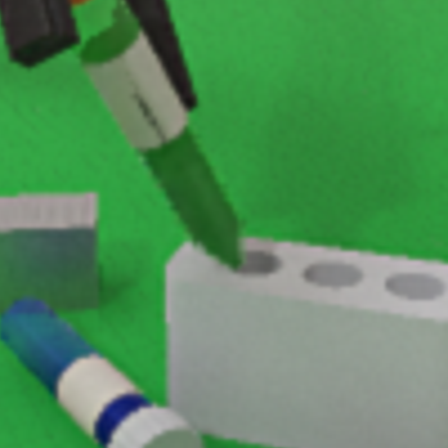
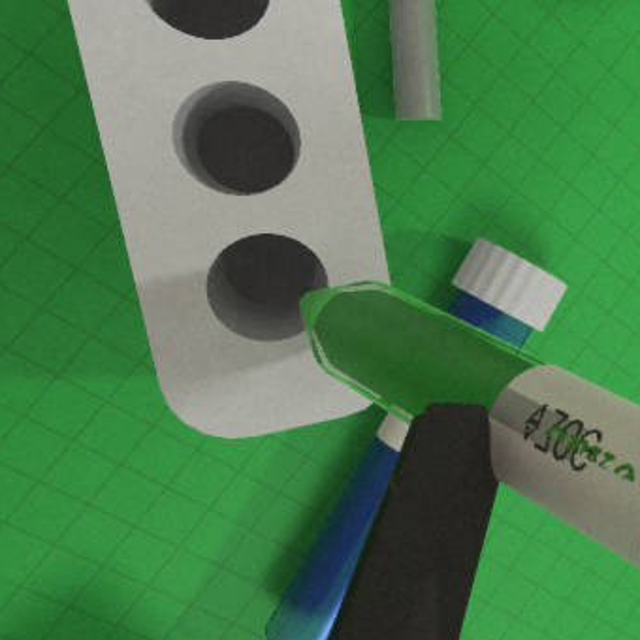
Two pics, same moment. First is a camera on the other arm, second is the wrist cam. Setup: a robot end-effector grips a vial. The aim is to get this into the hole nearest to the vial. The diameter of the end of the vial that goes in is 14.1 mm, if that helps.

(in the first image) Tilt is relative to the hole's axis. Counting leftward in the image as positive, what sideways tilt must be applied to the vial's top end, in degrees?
-22°

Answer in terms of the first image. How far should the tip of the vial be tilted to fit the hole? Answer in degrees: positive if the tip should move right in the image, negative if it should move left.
-22°

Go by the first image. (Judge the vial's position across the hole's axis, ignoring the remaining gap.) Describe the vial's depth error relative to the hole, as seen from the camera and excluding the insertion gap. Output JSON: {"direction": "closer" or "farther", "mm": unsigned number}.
{"direction": "closer", "mm": 3.7}

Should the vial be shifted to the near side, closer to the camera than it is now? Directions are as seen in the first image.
No

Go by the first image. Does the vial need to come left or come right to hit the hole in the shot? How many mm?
Right, 4.2 mm

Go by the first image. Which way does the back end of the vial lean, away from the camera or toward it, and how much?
Toward the camera, 20 degrees.
